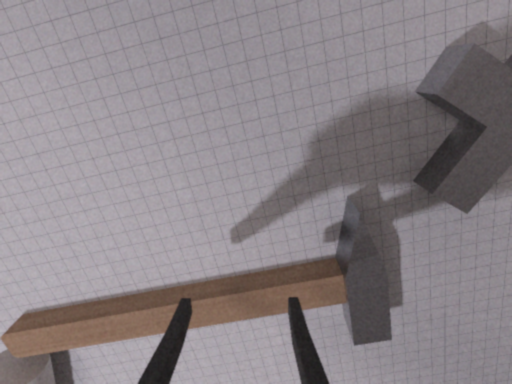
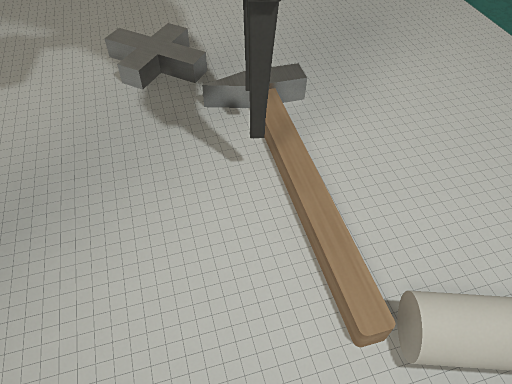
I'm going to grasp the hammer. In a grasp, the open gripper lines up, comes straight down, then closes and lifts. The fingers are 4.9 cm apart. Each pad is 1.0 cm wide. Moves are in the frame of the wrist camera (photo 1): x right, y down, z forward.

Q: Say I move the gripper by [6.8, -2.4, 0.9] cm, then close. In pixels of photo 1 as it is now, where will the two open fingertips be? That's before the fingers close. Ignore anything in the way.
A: [321, 255] and [412, 254]

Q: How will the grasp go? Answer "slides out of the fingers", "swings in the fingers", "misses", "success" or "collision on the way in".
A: misses
